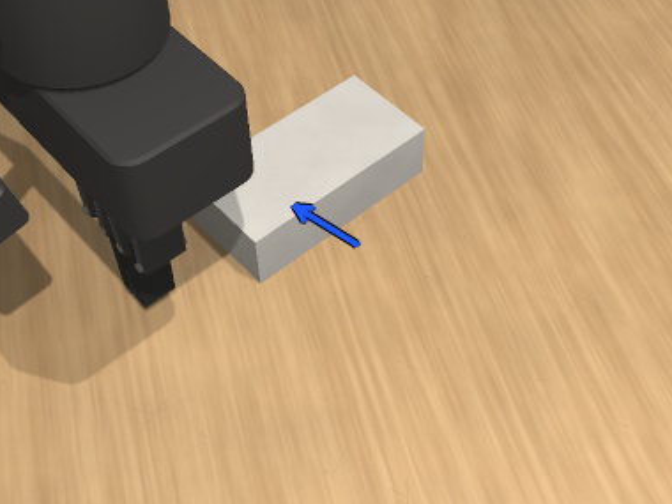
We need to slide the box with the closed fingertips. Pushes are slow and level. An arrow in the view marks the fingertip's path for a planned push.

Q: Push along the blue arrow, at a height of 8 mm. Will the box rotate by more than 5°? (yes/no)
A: yes
